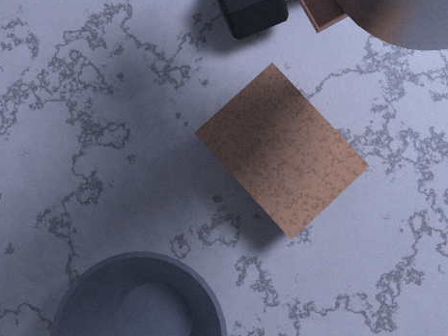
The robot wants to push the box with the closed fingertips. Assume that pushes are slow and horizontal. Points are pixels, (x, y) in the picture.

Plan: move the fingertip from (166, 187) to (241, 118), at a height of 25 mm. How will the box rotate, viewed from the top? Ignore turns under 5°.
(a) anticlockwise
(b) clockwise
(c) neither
b
